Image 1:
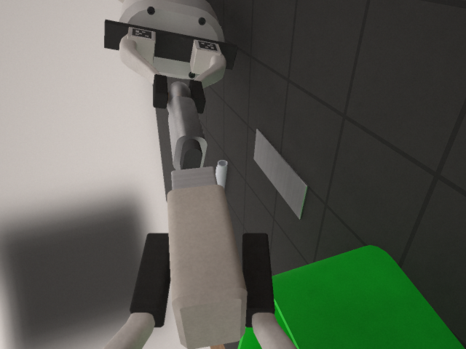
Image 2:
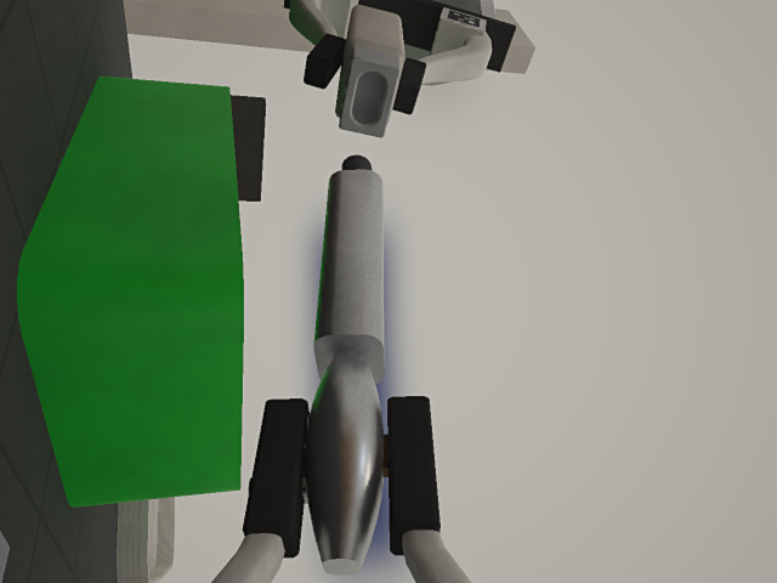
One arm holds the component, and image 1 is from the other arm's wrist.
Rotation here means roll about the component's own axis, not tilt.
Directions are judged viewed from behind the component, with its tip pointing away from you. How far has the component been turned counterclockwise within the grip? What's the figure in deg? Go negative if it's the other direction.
0
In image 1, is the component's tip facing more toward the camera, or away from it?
toward
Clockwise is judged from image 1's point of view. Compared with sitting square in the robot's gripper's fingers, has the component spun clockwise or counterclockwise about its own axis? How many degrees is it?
0°
